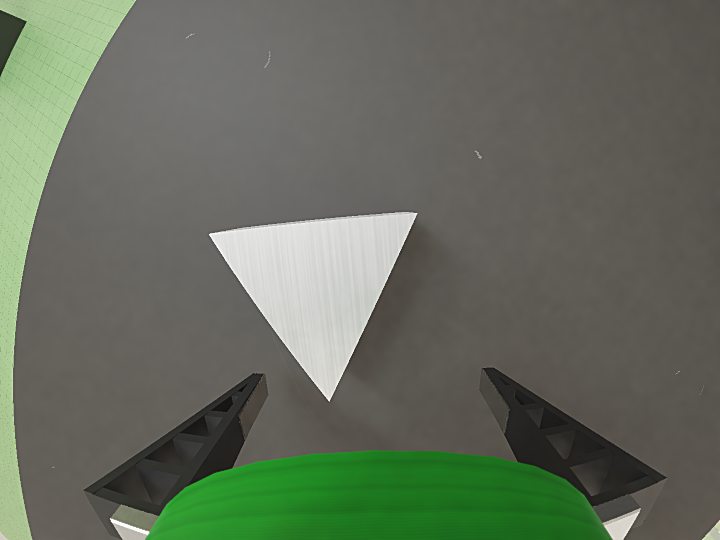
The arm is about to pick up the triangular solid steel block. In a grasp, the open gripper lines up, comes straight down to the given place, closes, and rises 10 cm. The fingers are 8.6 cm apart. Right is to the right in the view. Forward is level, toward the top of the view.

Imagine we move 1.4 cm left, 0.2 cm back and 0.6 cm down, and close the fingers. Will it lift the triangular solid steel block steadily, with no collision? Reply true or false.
false
